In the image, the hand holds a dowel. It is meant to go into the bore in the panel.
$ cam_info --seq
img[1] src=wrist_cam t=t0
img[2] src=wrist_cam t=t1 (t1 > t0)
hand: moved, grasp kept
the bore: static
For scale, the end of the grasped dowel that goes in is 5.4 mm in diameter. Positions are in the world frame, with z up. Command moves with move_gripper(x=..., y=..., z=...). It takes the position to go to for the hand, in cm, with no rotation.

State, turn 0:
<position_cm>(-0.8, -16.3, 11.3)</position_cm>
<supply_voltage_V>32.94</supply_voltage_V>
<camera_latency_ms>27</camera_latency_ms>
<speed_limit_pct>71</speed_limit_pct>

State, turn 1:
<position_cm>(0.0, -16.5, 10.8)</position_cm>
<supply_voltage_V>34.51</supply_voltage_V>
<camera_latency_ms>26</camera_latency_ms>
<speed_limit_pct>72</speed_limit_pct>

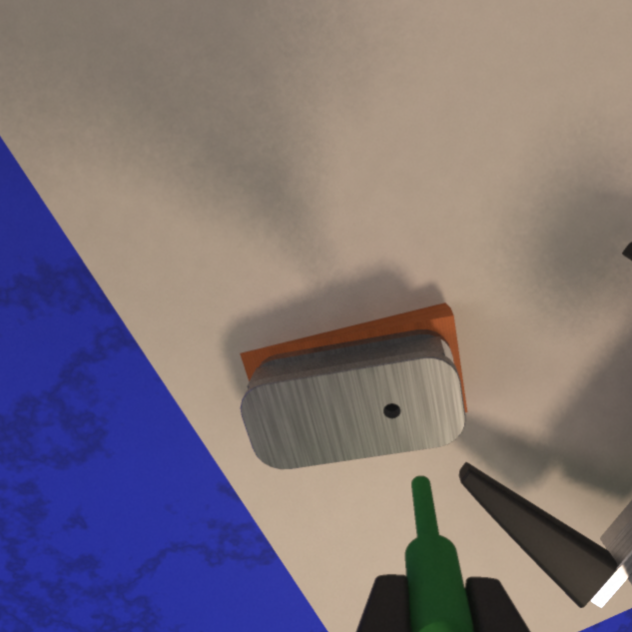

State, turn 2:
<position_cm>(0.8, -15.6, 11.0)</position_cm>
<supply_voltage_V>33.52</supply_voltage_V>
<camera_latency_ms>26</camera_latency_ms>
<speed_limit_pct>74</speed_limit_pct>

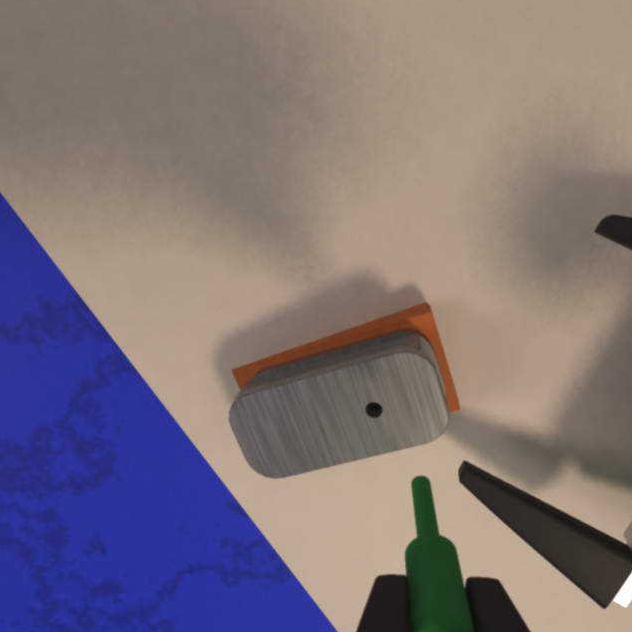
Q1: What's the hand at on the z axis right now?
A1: 11.0

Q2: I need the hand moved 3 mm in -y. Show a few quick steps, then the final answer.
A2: Now at (0.8, -15.6, 11.0)
Move by (0.0, -0.3, 0.0)
x: 0.8 + 0.0 = 0.8
y: -15.6 - 0.3 = -15.9
z: 11.0 + 0.0 = 11.0
Final answer: move_gripper(x=0.8, y=-15.9, z=11.0)

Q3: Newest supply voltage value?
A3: 33.52 V

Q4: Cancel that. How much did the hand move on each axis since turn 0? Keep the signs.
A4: (1.6, 0.7, -0.3)
